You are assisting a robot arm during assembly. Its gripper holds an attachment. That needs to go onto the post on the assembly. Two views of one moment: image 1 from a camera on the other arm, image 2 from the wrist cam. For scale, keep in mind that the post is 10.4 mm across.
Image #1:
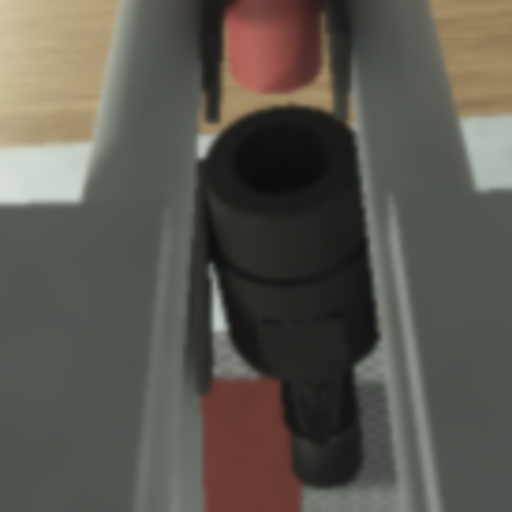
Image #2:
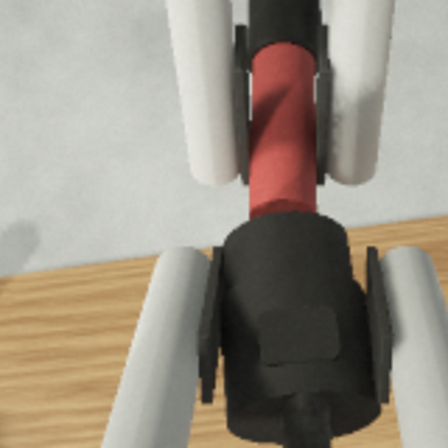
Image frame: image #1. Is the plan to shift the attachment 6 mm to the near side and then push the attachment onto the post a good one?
Not yet. That move goes the wrong way. Swing the attachment's tail end 6° left, pivoting on its leading end. Move the attachment 6 mm to the far side. Then slide it straight on.

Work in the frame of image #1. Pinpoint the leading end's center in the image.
(282, 157)

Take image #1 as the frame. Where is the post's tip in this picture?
(276, 63)

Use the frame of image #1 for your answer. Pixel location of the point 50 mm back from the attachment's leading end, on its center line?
(325, 427)

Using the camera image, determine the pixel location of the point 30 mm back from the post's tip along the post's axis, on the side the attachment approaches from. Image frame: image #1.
(280, 249)

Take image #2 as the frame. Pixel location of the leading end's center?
(285, 243)

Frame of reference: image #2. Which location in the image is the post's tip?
(283, 217)

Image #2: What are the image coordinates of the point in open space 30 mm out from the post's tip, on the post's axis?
(281, 404)

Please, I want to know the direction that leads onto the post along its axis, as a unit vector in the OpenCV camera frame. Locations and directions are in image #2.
[0.00, -0.89, 0.46]

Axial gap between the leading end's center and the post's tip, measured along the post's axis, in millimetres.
8 mm

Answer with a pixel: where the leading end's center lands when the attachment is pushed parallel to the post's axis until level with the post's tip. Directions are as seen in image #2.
(285, 195)

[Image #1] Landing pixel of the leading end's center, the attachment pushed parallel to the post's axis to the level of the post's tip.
(281, 101)

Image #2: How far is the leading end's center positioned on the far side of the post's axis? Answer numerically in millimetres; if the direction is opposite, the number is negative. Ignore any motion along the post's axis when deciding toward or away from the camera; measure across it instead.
-6
